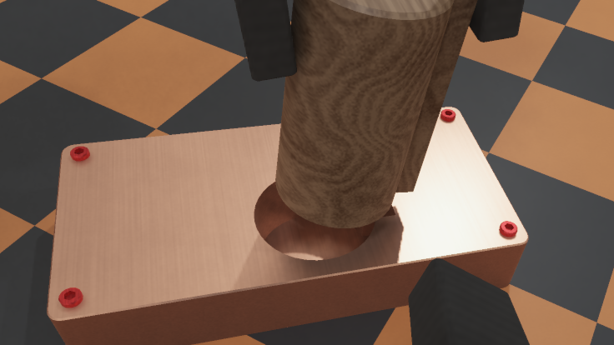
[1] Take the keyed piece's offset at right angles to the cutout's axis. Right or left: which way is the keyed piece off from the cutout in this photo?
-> It's off to the right.
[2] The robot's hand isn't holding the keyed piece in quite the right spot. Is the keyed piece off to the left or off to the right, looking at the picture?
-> It's off to the right.
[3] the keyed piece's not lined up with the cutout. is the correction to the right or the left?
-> to the left
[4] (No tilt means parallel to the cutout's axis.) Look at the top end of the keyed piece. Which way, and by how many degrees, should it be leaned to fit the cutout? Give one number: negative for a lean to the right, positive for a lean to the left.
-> +7°
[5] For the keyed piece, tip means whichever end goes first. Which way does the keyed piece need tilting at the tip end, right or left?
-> Right
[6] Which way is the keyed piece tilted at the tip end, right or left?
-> Left
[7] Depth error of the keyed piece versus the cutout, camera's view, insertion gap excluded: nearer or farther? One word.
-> farther
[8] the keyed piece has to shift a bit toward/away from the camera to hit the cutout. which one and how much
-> toward, 1.1 mm
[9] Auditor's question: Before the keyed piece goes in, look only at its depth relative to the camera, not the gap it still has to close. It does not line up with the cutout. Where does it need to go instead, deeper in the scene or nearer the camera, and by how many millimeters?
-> Nearer the camera, 1.1 mm
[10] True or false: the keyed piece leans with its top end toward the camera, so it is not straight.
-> False
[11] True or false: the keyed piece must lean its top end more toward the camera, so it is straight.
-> True
